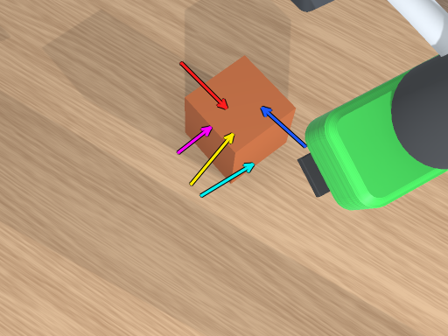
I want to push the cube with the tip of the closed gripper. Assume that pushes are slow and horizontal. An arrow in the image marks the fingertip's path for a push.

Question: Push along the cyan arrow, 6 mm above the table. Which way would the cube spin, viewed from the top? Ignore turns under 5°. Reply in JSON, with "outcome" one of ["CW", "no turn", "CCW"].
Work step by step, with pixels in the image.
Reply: The push goes from [201, 195] to [252, 164].
In the image, it goes mostly right.
The center of mass is at [237, 120]. Projected to the push's height, it's at [235, 133].
The push's line passes below the center of mass.
Pushing right, below the center of mass, turns it counterclockwise.
Answer: {"outcome": "CCW"}
